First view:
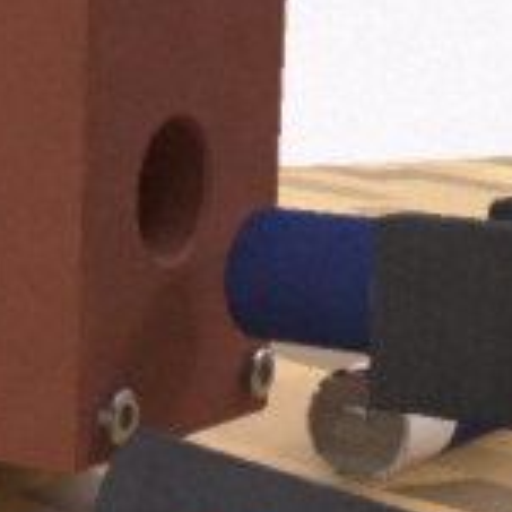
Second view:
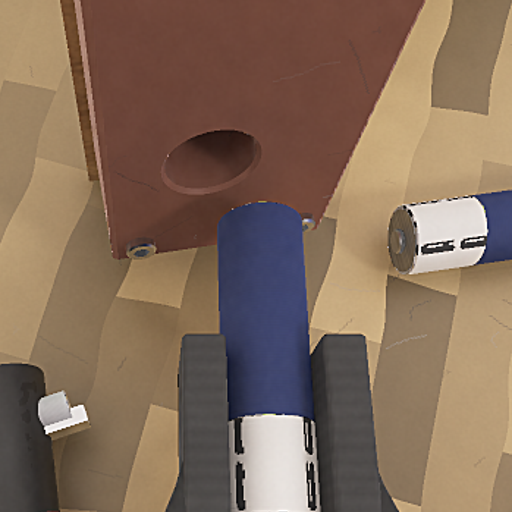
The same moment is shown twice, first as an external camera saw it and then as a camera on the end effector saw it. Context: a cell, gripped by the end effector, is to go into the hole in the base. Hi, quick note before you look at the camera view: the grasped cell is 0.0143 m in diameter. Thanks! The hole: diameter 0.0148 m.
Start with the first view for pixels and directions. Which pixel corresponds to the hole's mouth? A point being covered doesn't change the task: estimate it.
(175, 191)

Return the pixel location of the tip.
(262, 272)

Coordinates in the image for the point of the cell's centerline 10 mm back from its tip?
(337, 282)

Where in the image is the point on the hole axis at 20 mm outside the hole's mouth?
(345, 207)

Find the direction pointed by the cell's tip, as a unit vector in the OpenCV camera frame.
[-0.75, -0.20, 0.63]

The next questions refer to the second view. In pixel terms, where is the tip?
(258, 224)

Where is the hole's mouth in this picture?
(211, 164)

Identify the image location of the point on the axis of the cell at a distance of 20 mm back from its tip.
(263, 333)

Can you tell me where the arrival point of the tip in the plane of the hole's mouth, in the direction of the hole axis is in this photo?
(250, 189)

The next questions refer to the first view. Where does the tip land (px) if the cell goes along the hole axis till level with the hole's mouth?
(207, 266)

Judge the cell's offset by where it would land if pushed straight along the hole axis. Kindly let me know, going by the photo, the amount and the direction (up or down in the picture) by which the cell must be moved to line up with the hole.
Up, 7.6 mm

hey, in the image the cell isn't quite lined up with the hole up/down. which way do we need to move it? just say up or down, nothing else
up

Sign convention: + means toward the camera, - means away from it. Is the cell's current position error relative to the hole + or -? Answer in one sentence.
The error is -.

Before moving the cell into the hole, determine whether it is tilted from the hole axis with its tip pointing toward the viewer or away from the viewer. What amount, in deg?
9.9° away

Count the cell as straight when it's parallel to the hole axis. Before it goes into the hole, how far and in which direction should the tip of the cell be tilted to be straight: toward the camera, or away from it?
9.9° toward the camera

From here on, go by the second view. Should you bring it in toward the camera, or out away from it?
In toward the camera

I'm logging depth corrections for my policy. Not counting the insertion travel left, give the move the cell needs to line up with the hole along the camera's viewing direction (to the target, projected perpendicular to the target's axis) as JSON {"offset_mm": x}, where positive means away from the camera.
{"offset_mm": -10.5}
